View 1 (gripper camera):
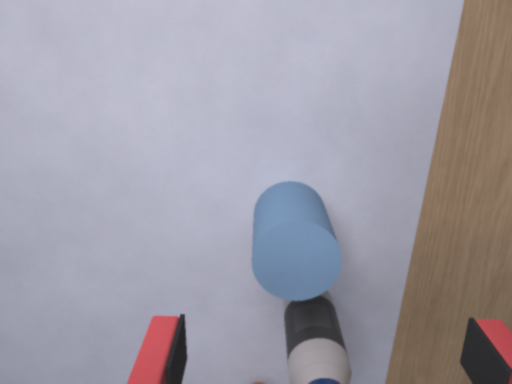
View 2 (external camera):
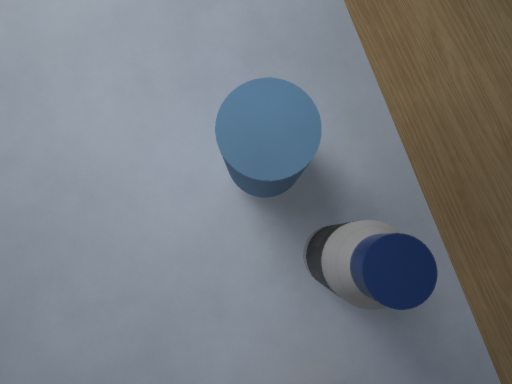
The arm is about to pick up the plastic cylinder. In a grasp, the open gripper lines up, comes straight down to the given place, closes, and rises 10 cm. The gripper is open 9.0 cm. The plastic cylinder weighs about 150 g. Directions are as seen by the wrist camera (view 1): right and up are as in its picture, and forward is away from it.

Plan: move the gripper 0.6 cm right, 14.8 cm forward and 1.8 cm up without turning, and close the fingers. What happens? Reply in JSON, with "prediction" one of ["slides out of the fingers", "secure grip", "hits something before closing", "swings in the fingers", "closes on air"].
{"prediction": "secure grip"}
